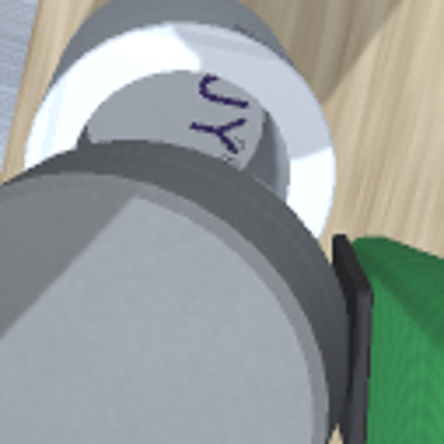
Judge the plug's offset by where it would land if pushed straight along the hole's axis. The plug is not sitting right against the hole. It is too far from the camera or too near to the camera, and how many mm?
Too far from the camera, by 3.6 mm.
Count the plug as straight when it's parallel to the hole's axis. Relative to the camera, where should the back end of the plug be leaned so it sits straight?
Away from the camera
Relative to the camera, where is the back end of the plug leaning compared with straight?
Toward the camera
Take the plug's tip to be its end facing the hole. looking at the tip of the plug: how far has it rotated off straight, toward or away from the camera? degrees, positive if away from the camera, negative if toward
+2°
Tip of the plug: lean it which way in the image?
Left
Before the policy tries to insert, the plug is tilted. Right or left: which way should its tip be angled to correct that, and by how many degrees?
Left, 17 degrees
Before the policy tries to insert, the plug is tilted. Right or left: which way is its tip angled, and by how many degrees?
Right, 17 degrees
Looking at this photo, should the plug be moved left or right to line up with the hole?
It should be moved left.
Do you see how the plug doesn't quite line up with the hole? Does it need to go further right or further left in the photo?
It needs to go further left.
